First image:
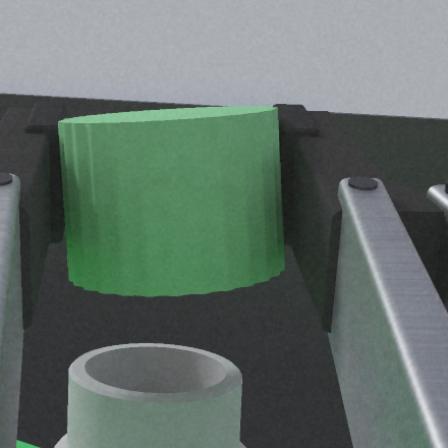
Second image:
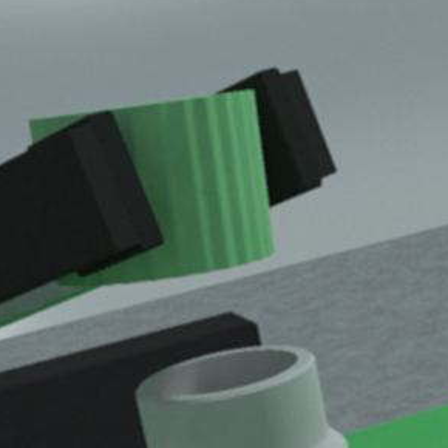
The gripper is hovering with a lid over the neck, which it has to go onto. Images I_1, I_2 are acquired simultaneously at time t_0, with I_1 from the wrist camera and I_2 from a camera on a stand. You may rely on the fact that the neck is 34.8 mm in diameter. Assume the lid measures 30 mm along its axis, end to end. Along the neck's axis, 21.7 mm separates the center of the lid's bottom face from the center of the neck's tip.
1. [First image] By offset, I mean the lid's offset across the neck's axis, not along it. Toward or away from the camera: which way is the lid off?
Toward the camera

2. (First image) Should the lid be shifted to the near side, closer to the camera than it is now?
No

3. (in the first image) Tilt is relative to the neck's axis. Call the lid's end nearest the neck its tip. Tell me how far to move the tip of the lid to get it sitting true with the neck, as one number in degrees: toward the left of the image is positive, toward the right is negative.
5°

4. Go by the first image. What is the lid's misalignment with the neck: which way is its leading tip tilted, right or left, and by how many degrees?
Right, 5 degrees
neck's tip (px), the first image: [155, 368]
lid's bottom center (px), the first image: [176, 269]
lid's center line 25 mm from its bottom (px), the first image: [168, 140]
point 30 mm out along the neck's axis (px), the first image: [160, 220]
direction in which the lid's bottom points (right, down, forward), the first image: [0.06, 0.99, 0.09]
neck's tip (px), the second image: [224, 371]
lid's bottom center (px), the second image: [165, 266]
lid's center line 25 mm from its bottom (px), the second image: [145, 132]
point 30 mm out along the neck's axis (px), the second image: [192, 217]
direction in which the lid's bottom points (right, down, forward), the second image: [0.13, 0.97, 0.23]
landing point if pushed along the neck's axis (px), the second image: [189, 376]
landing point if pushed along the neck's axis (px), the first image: [172, 379]
